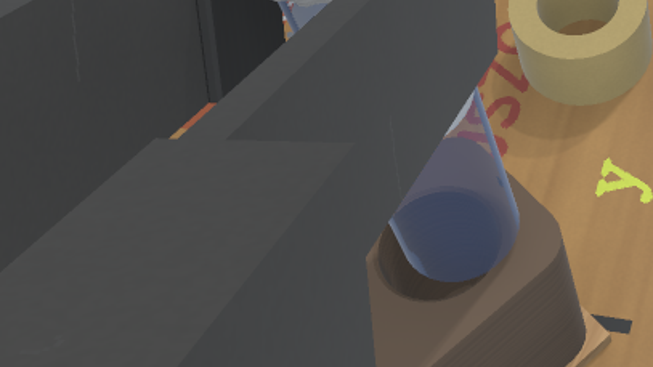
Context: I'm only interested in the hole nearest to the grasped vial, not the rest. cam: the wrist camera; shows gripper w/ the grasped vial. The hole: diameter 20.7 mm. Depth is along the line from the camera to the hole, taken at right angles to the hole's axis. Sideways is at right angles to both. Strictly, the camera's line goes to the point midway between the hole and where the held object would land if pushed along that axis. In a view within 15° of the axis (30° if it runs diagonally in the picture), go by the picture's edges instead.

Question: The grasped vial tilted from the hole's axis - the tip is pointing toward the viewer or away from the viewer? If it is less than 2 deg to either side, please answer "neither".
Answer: neither

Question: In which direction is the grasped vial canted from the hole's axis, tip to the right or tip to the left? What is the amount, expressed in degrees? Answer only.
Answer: Right, 1 deg
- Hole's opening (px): (437, 242)
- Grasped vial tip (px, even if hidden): (461, 230)
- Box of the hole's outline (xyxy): [376, 189, 497, 297]
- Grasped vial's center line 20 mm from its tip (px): (437, 172)
